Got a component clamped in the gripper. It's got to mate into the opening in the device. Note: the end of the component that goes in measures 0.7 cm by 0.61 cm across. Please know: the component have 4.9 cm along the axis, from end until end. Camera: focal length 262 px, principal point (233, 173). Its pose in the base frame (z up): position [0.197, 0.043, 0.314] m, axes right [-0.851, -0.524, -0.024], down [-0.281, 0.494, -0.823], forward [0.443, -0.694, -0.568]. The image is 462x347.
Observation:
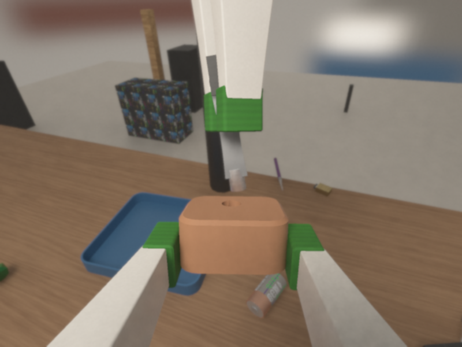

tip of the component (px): (238, 189)
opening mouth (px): (231, 203)
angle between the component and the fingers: 8°
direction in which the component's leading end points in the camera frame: [0.15, 0.97, 0.18]
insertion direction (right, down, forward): [-0.01, 0.98, 0.19]
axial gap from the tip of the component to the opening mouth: 0.0018 m
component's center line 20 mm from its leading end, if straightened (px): (239, 137)
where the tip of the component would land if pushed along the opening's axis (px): (238, 194)

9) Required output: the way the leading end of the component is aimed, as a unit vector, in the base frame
[-0.32, 0.28, -0.91]

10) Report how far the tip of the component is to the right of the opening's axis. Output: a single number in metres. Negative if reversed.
0.0026

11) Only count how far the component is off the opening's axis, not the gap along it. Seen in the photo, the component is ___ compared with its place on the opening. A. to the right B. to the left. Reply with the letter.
A

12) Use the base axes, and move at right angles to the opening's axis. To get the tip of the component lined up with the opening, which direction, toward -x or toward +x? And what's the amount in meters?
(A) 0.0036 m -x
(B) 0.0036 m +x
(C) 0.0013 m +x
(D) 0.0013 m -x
A

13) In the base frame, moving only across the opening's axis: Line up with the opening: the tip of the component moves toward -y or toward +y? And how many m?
+y, 0.0108 m

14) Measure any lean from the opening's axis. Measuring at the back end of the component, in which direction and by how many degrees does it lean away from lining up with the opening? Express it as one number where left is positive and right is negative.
+9°

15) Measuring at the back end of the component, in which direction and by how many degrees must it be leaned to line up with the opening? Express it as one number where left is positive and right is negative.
-9°

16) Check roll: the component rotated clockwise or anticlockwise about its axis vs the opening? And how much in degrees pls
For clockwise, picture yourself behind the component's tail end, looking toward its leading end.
clockwise, 1°

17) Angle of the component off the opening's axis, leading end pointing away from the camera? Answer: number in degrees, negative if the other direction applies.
0

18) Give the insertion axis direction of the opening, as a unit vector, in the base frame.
[-0.19, 0.36, -0.92]

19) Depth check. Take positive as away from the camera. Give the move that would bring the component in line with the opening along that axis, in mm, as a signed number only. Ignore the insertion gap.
-12.1
